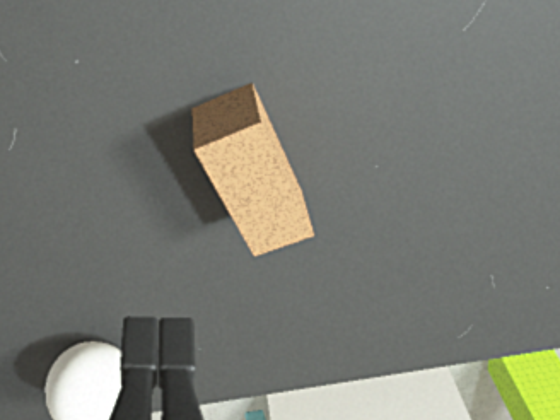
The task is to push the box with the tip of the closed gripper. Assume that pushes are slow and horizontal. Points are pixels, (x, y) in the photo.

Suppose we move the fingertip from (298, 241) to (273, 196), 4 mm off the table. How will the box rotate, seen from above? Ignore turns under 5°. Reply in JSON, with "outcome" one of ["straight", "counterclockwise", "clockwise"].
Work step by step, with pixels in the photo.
In the photo, it goes mostly up.
The center of mass is at (253, 172). Projected to the push's height, it's at (250, 155).
The push's line passes through the center of mass.
Pushing up, through the center of mass, slides it with almost no turn.
Answer: {"outcome": "straight"}
